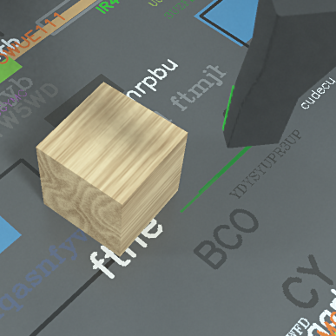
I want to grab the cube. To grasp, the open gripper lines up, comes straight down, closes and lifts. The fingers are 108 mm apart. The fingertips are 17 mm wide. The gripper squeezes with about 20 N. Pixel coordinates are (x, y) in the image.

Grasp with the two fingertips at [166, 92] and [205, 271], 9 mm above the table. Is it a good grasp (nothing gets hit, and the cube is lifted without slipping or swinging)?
No.
